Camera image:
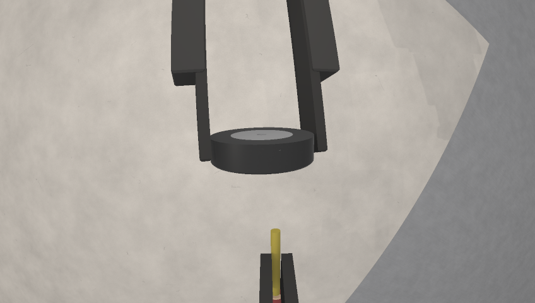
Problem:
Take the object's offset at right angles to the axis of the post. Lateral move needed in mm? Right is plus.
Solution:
5.7 mm

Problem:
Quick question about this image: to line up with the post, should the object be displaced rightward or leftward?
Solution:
It should be displaced rightward.

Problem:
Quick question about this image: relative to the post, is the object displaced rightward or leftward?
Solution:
It's displaced leftward.

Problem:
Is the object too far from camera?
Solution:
Yes

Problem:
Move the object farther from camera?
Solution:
No

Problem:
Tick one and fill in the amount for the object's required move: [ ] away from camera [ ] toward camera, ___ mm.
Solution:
Toward camera, 20.4 mm
